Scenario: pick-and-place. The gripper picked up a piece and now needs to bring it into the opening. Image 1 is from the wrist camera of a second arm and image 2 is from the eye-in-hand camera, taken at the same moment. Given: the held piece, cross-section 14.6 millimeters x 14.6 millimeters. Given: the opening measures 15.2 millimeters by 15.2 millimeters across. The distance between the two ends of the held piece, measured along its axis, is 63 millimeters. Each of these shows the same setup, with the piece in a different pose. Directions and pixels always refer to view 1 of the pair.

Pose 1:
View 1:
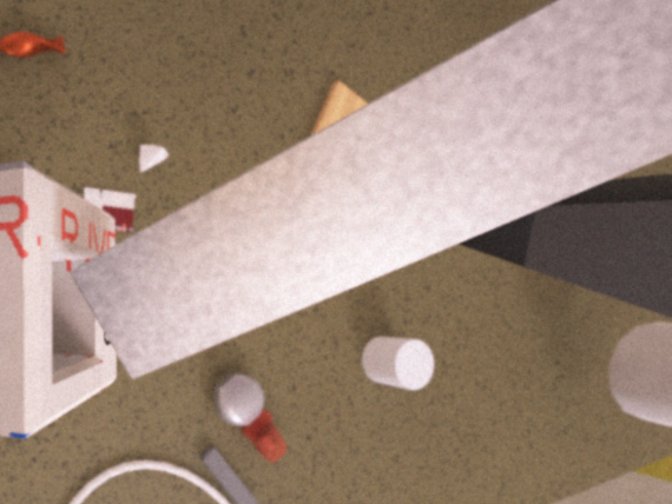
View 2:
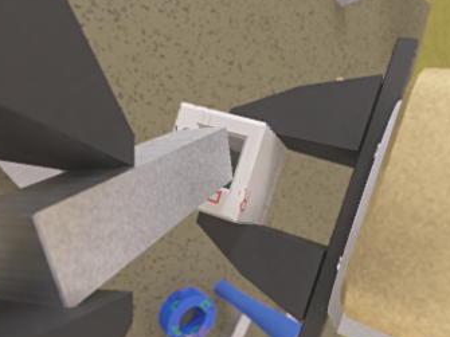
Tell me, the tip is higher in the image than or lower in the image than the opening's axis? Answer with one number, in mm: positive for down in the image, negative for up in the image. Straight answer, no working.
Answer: 0.0
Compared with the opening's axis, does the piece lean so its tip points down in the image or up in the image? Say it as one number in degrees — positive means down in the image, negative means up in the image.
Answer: 25
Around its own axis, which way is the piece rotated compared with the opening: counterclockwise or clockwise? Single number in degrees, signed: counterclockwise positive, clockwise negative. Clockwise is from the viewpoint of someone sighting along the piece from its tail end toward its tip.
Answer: 17
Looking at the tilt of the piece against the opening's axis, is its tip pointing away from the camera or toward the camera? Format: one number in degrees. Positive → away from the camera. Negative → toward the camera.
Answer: 4
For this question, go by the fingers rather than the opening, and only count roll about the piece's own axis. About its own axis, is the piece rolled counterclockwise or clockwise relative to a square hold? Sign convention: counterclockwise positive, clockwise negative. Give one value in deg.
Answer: -2
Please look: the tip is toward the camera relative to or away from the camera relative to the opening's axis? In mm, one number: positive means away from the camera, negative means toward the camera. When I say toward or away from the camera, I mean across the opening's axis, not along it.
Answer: 0.1

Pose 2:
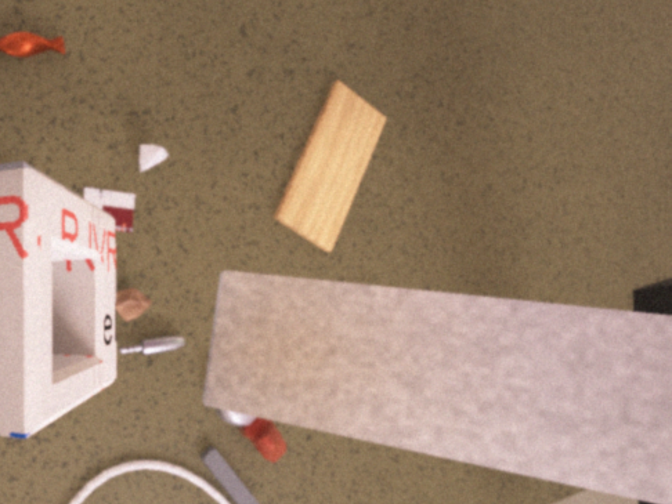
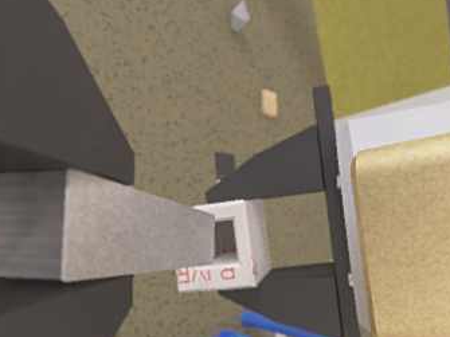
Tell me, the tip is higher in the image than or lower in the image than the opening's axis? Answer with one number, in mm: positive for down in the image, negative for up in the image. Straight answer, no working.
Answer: 3.6
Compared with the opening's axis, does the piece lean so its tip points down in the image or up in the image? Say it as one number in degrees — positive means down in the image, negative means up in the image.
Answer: -8
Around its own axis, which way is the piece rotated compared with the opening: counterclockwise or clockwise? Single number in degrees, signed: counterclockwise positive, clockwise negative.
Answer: -7
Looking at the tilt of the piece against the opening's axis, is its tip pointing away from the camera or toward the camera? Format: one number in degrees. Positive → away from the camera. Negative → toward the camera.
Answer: 0
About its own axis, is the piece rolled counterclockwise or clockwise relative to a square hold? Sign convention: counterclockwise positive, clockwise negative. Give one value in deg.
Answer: 0
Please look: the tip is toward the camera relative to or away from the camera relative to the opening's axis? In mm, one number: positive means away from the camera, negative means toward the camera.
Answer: 1.1

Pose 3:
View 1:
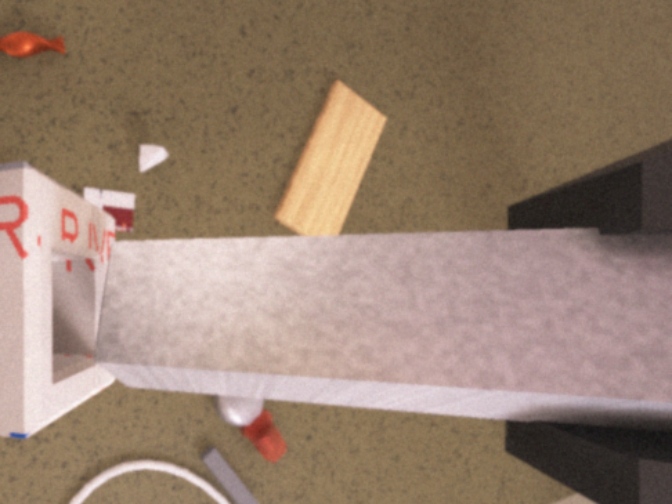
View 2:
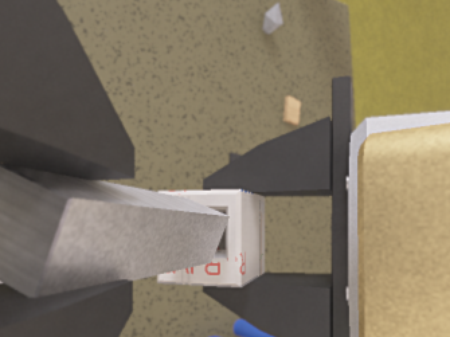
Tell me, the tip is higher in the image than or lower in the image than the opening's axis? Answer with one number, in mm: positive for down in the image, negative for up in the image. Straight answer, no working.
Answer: 1.4
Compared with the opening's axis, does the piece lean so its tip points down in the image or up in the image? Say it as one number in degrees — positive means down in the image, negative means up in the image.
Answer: -1
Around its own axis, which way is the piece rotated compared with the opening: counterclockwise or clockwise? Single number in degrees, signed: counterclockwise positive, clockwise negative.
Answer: -22
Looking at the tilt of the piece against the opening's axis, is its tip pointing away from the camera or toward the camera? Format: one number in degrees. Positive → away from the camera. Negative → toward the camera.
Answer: -1
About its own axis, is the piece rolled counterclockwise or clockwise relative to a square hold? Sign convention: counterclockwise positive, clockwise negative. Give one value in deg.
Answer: -22
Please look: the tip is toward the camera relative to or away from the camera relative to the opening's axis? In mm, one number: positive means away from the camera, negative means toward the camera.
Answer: -1.4

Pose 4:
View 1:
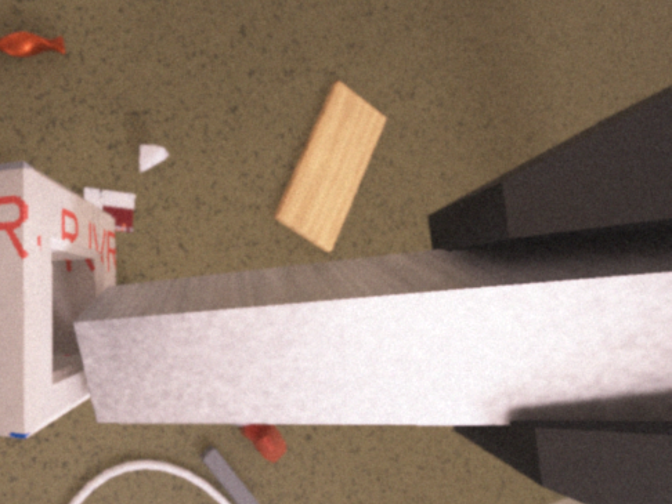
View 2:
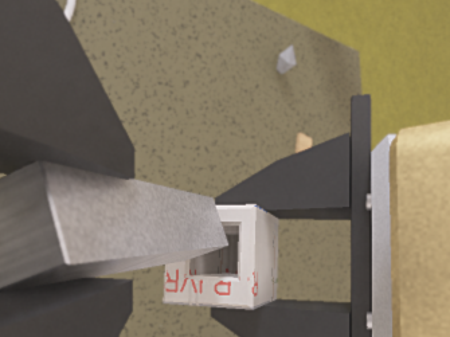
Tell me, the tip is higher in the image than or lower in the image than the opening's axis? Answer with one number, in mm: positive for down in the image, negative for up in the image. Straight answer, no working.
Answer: 5.7
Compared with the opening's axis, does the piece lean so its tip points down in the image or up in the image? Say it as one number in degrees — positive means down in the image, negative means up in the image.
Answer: 5
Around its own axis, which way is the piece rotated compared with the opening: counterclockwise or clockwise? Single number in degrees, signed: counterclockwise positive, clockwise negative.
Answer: 19
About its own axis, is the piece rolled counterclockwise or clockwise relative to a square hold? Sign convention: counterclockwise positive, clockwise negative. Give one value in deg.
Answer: 19
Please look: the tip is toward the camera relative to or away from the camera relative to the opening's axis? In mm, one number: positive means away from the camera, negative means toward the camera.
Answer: 4.5

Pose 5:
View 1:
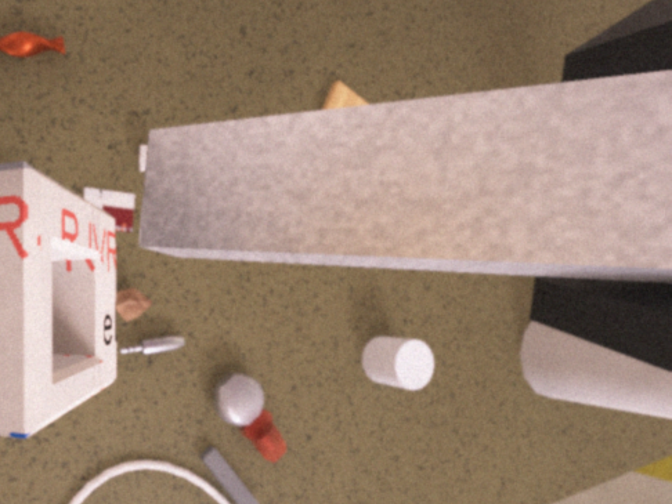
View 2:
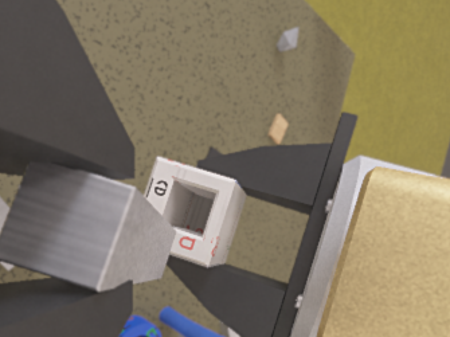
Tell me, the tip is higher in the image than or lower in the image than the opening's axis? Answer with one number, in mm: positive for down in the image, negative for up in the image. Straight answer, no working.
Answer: -14.4
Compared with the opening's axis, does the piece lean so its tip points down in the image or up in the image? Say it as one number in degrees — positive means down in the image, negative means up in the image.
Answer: -5
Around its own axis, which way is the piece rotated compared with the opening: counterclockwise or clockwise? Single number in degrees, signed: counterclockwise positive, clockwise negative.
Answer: 1
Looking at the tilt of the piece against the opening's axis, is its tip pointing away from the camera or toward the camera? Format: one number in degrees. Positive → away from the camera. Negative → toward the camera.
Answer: 11
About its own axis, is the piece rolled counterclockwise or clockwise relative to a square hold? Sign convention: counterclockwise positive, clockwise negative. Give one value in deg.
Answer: -17
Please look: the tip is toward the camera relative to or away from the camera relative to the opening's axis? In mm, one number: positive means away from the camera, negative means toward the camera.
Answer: 7.2

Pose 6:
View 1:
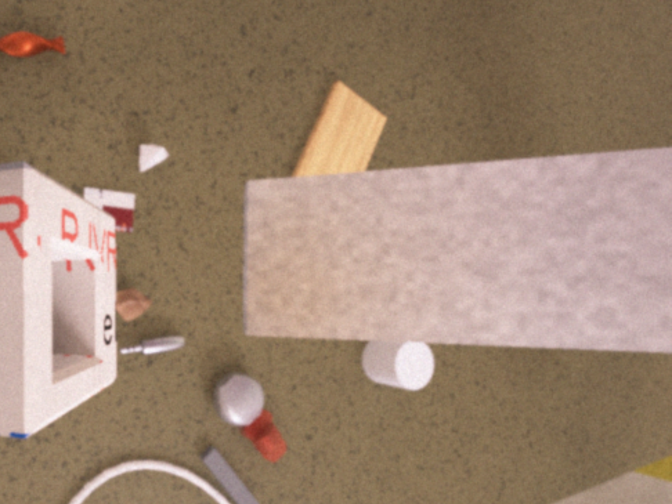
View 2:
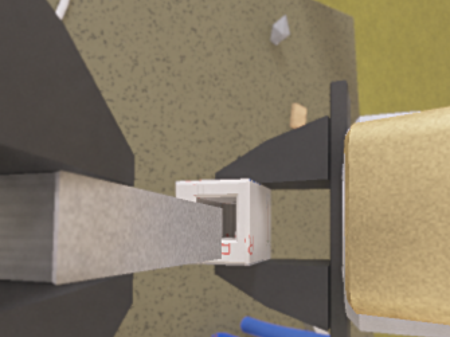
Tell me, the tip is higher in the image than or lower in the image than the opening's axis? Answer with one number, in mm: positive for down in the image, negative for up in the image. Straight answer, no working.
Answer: -5.2
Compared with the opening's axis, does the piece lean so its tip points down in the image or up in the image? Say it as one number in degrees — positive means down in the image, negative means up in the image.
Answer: -1
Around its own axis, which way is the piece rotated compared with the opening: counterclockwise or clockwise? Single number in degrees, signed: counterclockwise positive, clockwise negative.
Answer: 0
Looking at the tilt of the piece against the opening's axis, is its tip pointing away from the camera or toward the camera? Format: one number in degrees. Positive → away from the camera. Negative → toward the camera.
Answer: 0
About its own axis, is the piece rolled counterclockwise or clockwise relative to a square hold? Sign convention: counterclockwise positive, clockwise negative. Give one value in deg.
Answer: 0
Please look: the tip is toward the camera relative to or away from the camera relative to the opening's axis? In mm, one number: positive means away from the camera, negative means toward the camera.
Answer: -3.1
